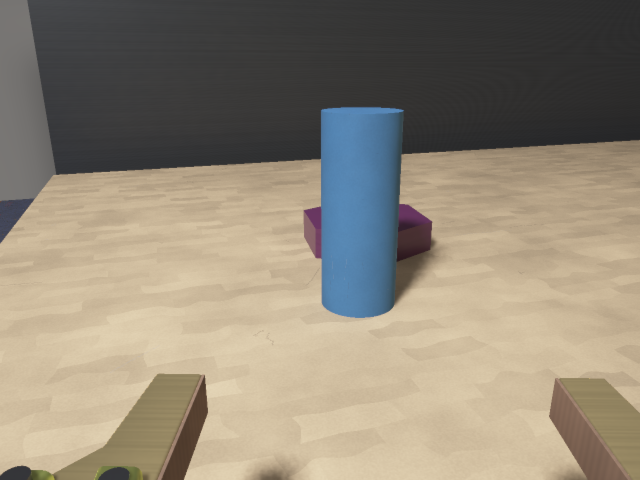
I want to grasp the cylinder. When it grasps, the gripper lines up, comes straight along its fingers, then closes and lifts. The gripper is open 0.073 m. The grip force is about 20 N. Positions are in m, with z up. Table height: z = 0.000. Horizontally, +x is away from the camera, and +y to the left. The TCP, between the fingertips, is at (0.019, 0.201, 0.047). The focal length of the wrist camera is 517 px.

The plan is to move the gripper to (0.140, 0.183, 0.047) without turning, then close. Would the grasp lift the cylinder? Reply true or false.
false
